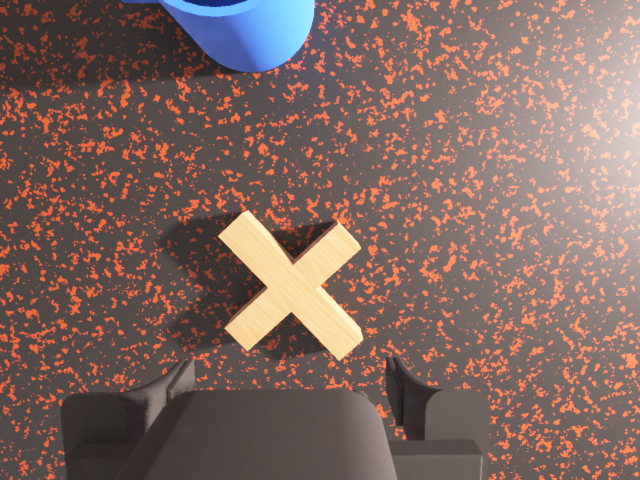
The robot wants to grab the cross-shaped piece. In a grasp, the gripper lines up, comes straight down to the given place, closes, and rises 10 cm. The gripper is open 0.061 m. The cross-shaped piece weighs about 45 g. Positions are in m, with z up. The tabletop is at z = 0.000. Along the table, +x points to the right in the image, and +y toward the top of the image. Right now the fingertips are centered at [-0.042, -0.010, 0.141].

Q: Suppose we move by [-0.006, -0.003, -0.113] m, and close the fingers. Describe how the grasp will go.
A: The fingers miss it, and close on air.
